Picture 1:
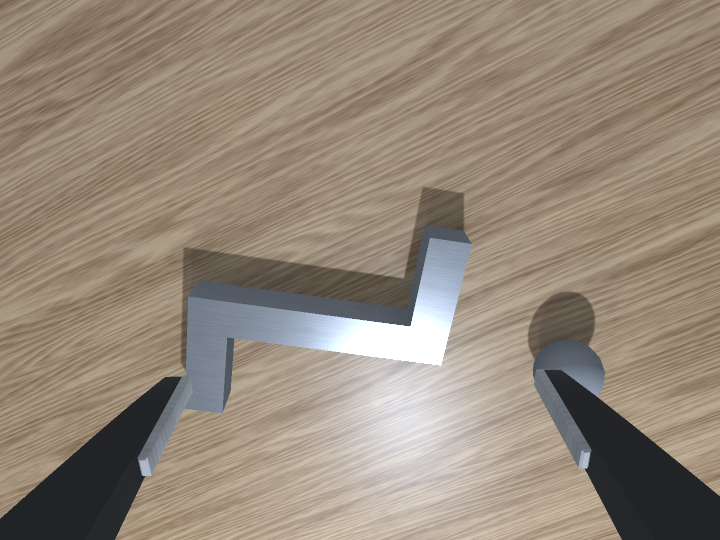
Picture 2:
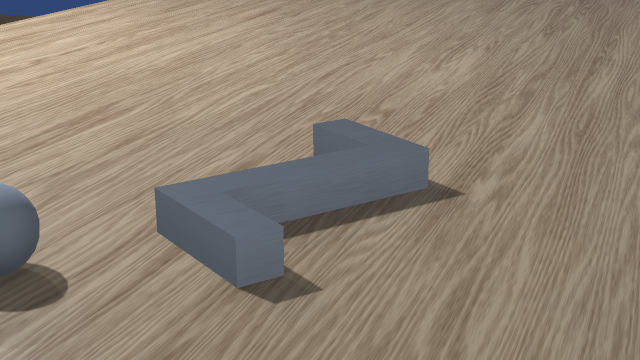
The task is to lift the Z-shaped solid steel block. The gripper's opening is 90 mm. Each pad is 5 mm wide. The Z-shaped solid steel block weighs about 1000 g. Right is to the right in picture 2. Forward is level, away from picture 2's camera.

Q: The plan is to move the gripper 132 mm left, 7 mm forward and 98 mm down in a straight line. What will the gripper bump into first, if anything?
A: Nothing
